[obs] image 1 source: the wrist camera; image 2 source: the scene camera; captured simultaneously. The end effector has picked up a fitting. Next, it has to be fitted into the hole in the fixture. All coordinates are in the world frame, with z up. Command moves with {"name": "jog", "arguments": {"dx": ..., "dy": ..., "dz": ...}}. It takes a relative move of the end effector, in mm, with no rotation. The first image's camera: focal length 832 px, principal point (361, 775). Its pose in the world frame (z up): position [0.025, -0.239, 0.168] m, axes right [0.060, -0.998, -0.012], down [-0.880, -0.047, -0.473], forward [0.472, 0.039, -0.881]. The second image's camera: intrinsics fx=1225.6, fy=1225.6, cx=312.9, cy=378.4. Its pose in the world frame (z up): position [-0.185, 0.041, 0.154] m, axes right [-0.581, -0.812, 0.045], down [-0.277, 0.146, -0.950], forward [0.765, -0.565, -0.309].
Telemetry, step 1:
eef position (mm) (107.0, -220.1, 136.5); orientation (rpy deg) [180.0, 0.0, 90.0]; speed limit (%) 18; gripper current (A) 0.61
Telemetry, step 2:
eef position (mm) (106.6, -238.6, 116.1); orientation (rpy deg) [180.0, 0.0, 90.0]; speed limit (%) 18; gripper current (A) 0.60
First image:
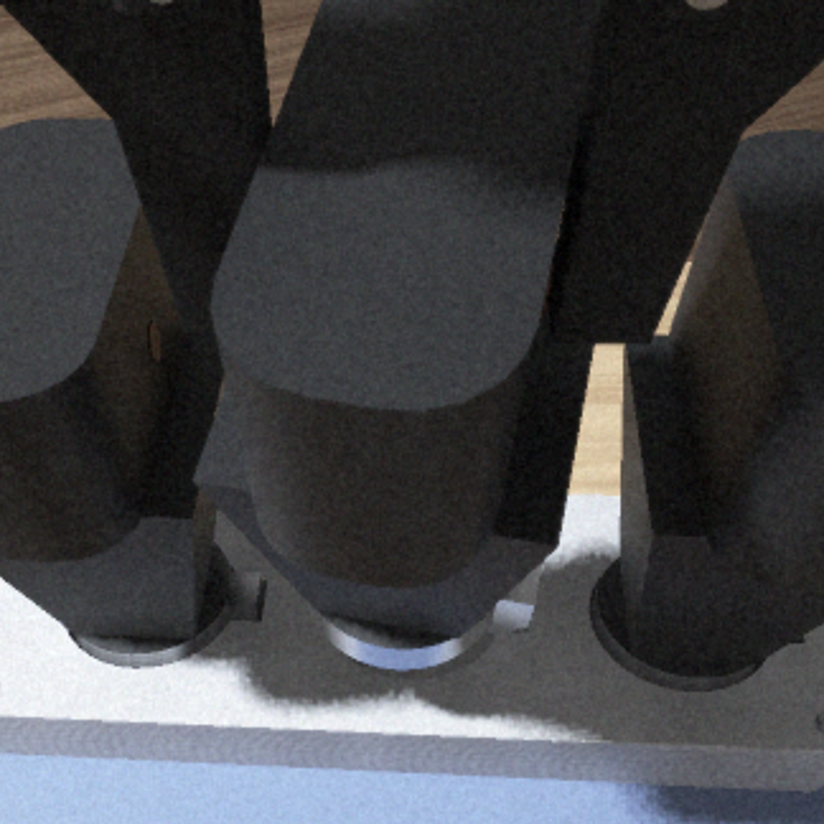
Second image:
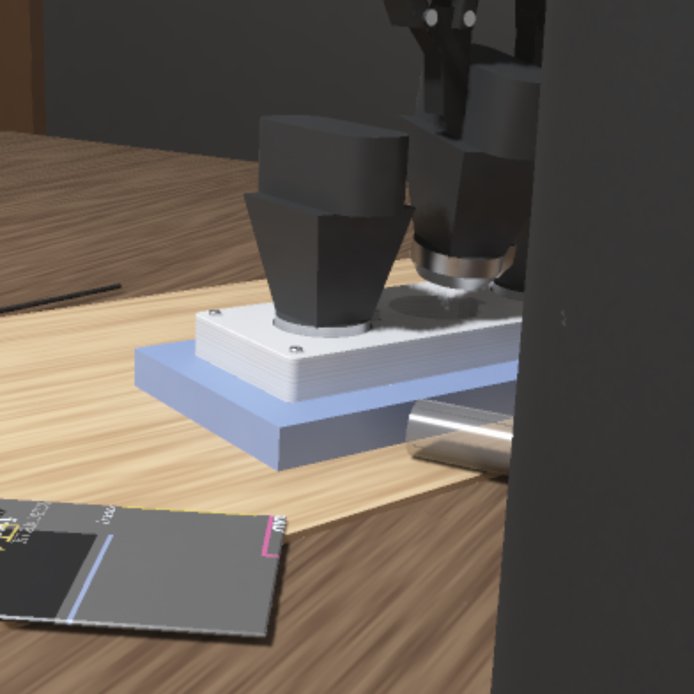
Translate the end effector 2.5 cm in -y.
{"name": "jog", "arguments": {"dx": 0.0, "dy": -25.0, "dz": 0.0}}
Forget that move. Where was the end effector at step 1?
(107.0, -220.1, 136.5)
